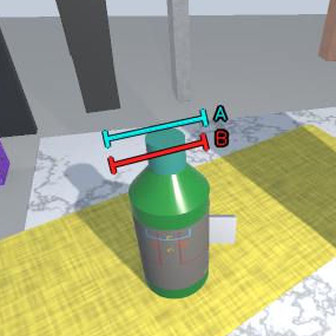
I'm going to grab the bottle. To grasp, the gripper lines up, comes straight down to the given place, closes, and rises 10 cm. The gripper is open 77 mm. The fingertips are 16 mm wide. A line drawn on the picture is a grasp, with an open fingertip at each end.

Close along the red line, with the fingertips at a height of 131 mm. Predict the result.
It slips out as the fingers close.
